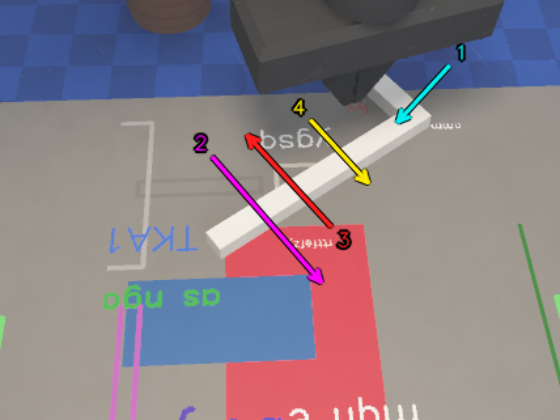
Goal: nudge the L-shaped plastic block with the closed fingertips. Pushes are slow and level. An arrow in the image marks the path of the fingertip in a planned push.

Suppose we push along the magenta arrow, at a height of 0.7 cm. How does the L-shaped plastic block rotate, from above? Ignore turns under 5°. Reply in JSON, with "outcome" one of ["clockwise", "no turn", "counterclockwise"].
{"outcome": "counterclockwise"}
